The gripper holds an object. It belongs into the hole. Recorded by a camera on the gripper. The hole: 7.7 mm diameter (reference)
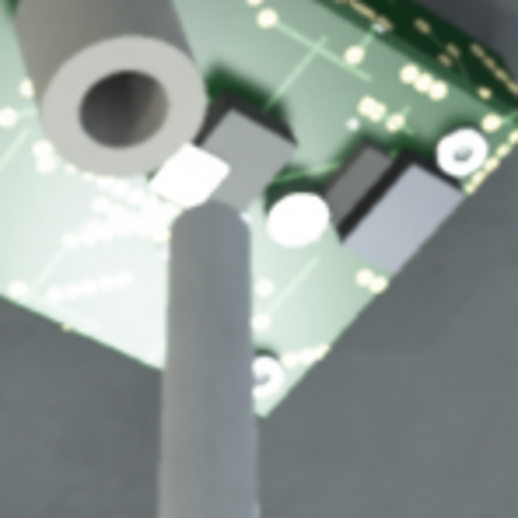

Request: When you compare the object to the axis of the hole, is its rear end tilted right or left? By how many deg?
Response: Left, 9°
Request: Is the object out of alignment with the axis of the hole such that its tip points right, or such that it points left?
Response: Right
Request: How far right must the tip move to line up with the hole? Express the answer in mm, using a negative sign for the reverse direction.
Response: -3
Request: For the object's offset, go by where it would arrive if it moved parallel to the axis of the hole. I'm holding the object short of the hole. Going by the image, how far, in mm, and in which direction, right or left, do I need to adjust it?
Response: 3 mm, left
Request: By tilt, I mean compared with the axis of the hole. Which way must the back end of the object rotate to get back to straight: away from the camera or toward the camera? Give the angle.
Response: Away from the camera, 13°
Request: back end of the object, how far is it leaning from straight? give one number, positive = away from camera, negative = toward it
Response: -13°
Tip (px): [209, 238]
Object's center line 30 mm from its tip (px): [208, 446]
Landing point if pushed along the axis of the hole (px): [162, 101]
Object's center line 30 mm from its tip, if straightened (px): [300, 499]
